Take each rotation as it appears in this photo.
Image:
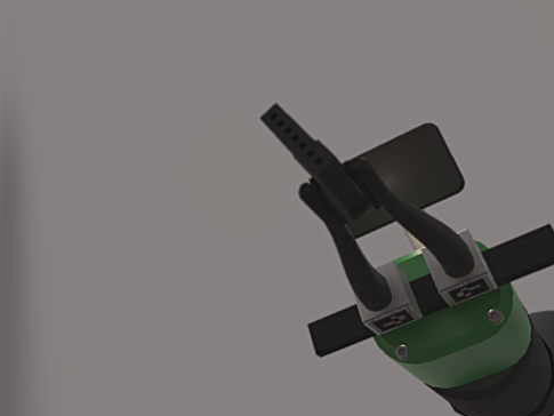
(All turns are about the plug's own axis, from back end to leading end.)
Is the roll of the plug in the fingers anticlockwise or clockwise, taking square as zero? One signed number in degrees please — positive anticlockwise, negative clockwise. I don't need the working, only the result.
21
